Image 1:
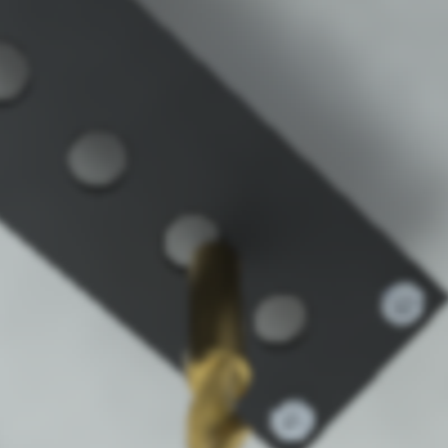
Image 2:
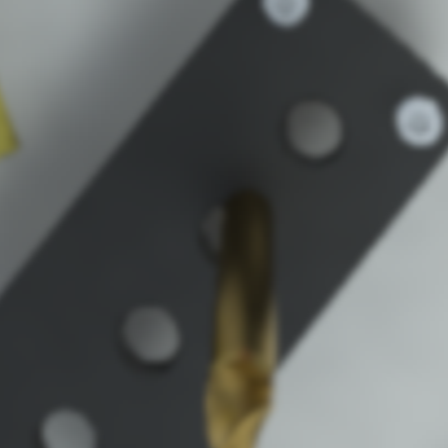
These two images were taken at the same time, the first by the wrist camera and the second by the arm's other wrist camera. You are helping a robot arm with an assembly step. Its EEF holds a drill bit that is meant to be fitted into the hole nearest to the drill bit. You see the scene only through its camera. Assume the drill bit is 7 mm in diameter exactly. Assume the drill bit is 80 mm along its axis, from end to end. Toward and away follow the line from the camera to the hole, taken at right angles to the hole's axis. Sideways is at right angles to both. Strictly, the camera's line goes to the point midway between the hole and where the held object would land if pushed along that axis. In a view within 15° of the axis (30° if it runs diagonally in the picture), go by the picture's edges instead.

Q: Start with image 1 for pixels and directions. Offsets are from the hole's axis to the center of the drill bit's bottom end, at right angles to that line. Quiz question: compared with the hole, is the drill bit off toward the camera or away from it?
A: Away from it
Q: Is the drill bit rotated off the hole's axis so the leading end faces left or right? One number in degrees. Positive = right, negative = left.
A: +10
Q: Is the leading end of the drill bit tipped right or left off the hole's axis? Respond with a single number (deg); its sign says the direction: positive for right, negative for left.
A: +10
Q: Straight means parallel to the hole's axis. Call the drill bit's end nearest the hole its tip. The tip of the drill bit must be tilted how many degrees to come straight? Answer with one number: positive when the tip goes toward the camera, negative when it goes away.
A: -3°
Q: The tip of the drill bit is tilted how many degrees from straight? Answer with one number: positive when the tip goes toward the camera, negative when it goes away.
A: +3°
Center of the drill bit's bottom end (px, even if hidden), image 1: [214, 261]
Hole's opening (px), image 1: [193, 243]
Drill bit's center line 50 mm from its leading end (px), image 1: [219, 442]
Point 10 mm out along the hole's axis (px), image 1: [203, 261]
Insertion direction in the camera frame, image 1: [-0.12, -0.31, 0.94]
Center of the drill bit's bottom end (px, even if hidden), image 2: [247, 213]
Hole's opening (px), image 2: [230, 235]
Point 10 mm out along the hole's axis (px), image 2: [217, 266]
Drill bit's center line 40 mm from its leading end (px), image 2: [240, 412]
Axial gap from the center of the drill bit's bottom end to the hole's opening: 0.7 mm
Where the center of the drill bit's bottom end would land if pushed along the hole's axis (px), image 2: [248, 211]
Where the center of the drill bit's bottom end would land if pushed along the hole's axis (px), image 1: [214, 260]
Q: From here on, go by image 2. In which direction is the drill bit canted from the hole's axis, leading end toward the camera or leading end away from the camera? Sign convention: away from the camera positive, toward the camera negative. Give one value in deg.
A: -4
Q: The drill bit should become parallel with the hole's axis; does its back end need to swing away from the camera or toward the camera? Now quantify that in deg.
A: Toward, 4°
